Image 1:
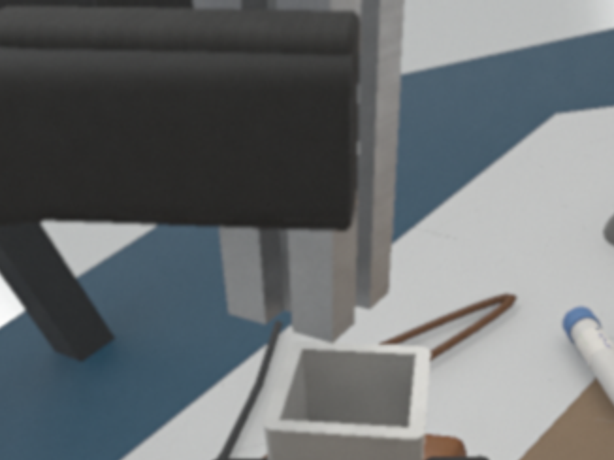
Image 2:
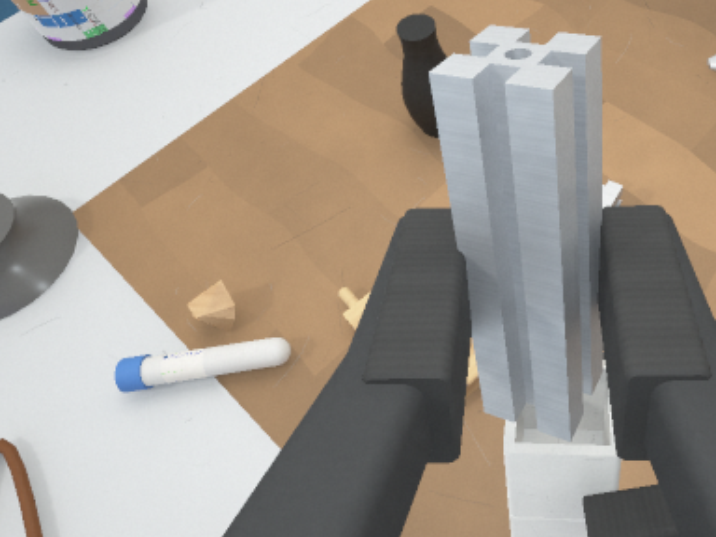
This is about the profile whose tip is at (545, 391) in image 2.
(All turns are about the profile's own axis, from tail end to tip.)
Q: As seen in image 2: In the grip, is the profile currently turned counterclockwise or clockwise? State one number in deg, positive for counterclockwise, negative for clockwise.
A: -25
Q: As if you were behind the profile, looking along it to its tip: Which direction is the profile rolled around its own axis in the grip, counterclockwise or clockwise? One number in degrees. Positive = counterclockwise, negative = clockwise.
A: -25
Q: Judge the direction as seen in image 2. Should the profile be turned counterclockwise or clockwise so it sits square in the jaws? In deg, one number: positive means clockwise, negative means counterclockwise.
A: -25
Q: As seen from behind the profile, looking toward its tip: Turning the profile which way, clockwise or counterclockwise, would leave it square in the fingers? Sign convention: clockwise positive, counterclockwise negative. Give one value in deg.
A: -25
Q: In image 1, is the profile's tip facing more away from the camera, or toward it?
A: away
